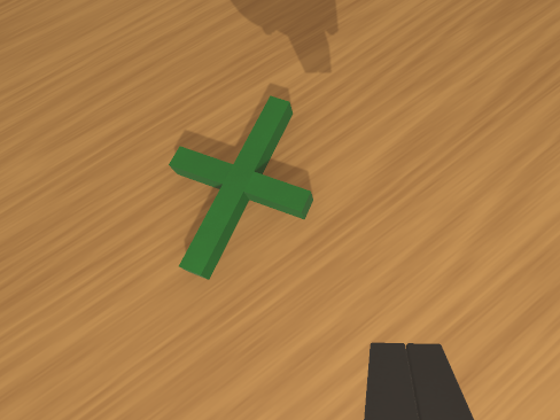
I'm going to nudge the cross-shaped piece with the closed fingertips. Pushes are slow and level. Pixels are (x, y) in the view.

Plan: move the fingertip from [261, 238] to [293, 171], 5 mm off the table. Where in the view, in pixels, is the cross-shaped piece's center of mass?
[241, 182]

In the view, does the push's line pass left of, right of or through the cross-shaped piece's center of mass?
Right of it

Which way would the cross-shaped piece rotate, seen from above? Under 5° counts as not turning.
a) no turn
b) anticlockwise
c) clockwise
b
